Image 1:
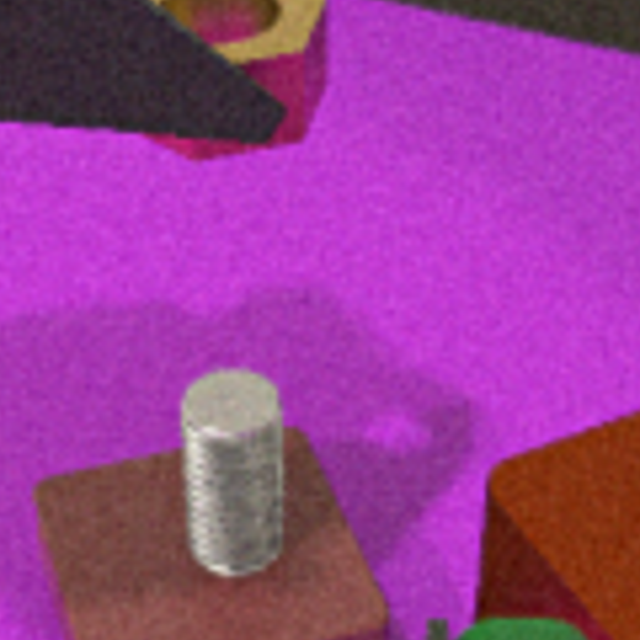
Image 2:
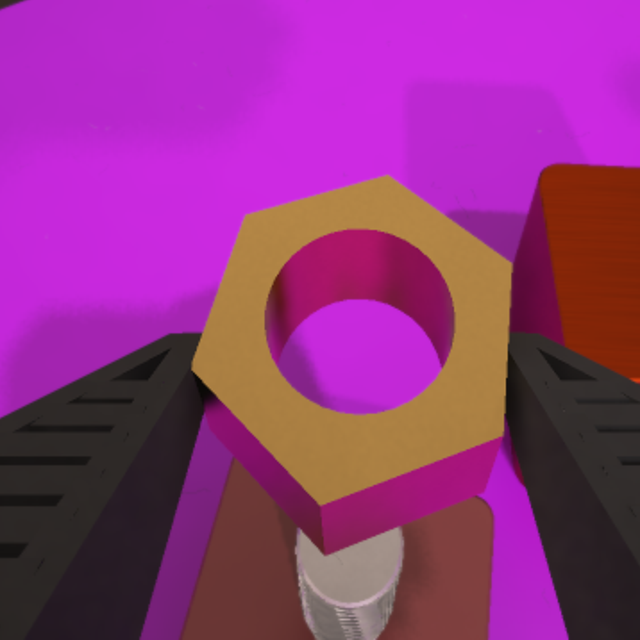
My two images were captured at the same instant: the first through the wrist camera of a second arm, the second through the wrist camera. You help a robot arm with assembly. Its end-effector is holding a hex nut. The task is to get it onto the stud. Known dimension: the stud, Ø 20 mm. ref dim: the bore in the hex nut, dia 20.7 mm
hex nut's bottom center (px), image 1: (222, 104)
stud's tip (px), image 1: (231, 400)
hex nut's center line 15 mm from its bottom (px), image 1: (218, 23)
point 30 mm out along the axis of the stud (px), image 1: (227, 276)
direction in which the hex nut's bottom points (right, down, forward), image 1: [0.03, 0.75, 0.66]
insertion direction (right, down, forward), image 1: [0.01, 0.74, 0.67]
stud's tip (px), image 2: (349, 539)
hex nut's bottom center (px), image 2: (359, 379)
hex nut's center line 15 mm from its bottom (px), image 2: (359, 321)
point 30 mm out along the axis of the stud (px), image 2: (353, 482)
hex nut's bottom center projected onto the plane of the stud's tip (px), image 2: (349, 538)
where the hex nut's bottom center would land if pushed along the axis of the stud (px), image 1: (232, 400)

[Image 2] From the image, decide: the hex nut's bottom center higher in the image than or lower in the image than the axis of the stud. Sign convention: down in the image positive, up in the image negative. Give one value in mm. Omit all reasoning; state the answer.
-0.2
